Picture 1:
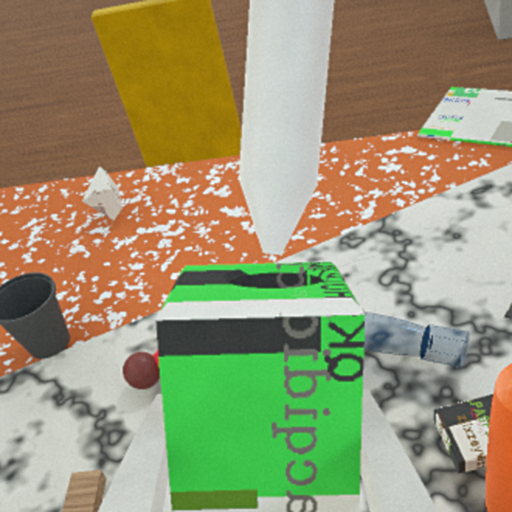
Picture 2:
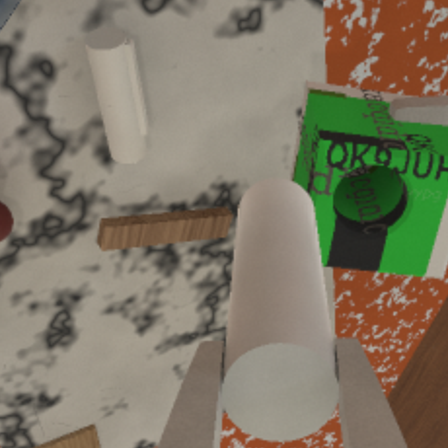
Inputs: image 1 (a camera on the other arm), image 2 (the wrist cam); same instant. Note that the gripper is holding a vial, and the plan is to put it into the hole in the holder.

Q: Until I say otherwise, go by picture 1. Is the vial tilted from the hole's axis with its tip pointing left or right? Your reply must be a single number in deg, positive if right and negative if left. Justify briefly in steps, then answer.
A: Tip at (272, 253)
50 mm back along its center line: (286, 73)
If it were straight, that would be at (268, 71)
The difference has a component of 17.6 px right
At about 3.6 px/mm, that's 17.6 / 3.6 = 4.9 mm
Its rear end leans asin(4.9 / 50) = 6° that way, so its tip points left
=> -6

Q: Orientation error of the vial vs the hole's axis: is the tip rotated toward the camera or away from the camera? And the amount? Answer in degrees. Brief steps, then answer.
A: If it were straight, the vial would be seen about 80° from end-on
It's seen about 83° from end-on
Its rear end leans 83 - 80 = 3° away from the camera, so its tip points toward the camera
=> Toward, 3°

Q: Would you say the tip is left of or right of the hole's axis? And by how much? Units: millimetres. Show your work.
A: Tip at (272, 253), hole at (276, 276)
Gap along the axis ≈ 0.5 mm
Pushed straight in, it lands at (272, 254)
Its miss has a component of 3.1 px left
Scale that way ≈ 3.57 px/mm
Offset = 3.1 / 3.57 = 0.9 mm
=> Left, 0.9 mm

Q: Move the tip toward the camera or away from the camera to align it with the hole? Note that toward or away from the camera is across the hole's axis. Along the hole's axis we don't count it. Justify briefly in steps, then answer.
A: Picture 1: tip at (272, 253), hole at (276, 276)
Picture 2: tip at (275, 191), hole at (371, 201)
Let g be the gap along the axis, d the offset away from picture 1's camera, and s the offset to the right in picture 1
s ≈ -0.9 mm
In picture 1 it looks 7.0 mm out along the axis: 0.98 g + 0.21 d = 7.0
In picture 2 it looks -27.5 mm across the axis (right is positive): -0.87 d + 0.49 s = -27.5
Solving: g = 0.5 mm, d = 31.1 mm
=> Toward

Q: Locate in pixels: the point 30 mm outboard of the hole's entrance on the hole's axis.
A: (273, 153)

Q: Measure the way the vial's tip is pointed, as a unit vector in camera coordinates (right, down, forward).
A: [-0.07, 0.95, 0.29]

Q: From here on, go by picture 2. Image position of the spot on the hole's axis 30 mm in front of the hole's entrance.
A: (385, 247)

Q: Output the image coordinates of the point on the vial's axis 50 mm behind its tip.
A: (277, 255)

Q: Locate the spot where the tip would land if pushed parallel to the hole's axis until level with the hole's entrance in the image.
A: (275, 191)

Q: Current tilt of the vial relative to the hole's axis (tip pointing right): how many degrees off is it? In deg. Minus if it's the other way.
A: 1
